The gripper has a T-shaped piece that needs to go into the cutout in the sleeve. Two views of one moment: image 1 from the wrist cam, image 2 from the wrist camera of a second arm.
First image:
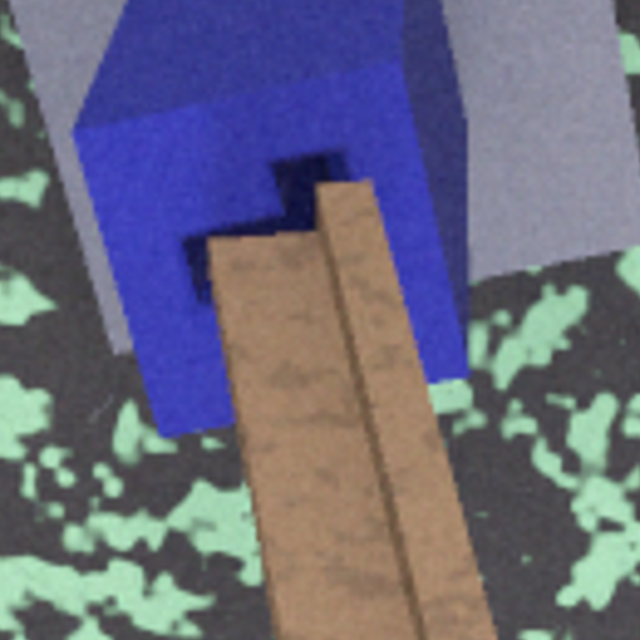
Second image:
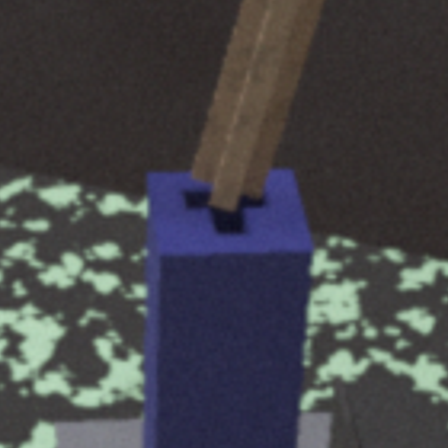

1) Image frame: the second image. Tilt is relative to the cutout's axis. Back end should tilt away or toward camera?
toward
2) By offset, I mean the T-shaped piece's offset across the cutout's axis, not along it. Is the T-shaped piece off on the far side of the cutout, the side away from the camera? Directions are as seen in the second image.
Yes
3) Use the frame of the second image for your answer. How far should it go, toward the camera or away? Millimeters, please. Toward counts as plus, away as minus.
+1.5 mm
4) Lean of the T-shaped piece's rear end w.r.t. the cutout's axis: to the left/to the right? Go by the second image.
right
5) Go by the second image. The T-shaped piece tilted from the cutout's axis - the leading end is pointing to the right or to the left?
left
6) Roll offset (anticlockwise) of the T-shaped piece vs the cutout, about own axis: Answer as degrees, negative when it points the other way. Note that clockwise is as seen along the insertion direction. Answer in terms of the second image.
-12
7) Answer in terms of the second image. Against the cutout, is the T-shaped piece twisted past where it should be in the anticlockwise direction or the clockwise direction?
clockwise
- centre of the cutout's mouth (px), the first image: (275, 257)
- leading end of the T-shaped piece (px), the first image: (290, 257)
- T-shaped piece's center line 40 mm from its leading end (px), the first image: (357, 553)
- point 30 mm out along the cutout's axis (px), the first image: (252, 391)
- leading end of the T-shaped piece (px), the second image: (224, 193)
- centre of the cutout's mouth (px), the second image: (228, 210)
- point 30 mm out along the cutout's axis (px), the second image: (234, 68)
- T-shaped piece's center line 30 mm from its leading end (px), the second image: (270, 46)
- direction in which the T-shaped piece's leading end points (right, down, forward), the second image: [-0.24, 0.83, 0.50]
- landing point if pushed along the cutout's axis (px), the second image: (224, 206)
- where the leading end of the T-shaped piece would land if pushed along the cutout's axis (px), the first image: (292, 246)
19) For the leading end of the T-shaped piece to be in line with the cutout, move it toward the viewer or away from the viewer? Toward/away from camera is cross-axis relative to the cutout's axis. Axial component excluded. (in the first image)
away
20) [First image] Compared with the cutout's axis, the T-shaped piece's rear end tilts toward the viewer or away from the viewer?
away
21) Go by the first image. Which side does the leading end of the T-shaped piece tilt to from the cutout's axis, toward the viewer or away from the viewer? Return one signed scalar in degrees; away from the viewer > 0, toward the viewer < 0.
-11
